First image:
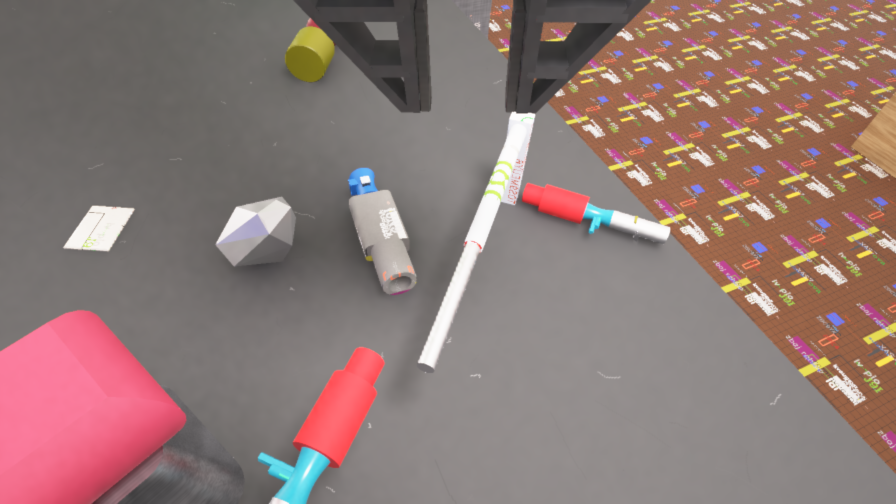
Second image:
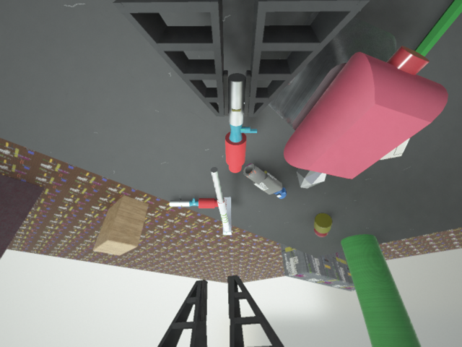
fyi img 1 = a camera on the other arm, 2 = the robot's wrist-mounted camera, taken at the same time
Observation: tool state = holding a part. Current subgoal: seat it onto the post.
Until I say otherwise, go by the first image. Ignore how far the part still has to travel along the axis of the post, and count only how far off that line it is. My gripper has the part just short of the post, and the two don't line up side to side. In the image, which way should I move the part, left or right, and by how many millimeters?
Right, 17 mm
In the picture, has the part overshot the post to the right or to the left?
It has overshot to the left.
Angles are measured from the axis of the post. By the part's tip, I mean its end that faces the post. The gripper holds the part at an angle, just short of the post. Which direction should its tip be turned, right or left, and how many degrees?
Left, 3 degrees
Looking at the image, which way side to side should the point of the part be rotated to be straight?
Left
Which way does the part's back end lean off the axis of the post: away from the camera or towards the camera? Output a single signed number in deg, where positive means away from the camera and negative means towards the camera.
2
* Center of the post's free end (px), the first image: (425, 368)
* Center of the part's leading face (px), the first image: (370, 356)
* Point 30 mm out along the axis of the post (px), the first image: (386, 466)
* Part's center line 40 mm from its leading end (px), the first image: (297, 489)
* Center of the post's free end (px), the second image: (214, 169)
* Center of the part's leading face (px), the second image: (235, 167)
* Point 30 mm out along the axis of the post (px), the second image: (208, 142)
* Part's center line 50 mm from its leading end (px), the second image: (236, 113)
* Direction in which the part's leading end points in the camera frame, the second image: [0.02, 0.61, 0.80]
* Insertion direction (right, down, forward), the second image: [0.08, 0.59, 0.80]
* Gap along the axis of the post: 2 mm
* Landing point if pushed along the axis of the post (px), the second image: (235, 169)
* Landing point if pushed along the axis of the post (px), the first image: (373, 349)
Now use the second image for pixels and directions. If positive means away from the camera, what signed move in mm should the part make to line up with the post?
+3 mm
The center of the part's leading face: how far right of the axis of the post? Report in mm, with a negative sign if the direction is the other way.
16
